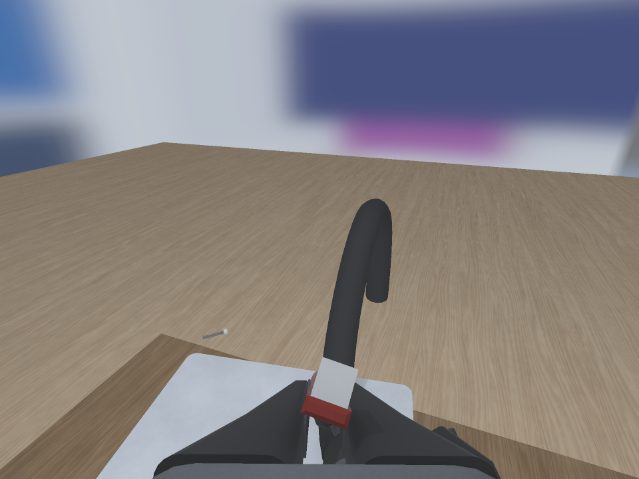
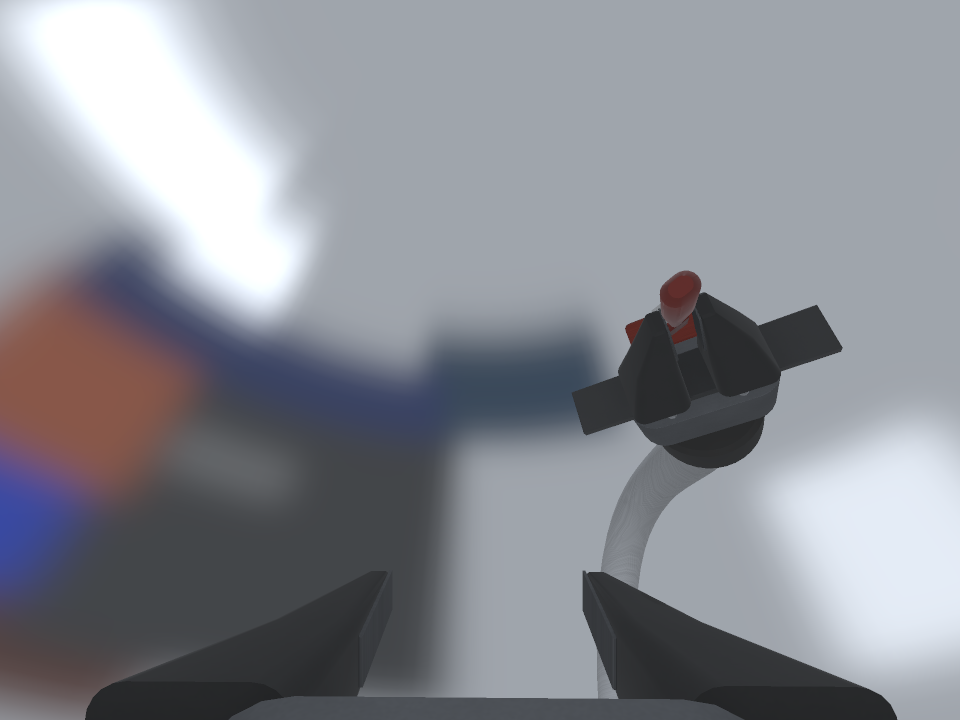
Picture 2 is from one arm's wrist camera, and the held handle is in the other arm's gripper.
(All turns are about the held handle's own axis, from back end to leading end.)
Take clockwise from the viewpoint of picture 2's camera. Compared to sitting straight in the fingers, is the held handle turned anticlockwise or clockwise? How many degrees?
18.1 deg anticlockwise
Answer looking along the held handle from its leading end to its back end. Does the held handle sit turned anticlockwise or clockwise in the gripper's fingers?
Anticlockwise
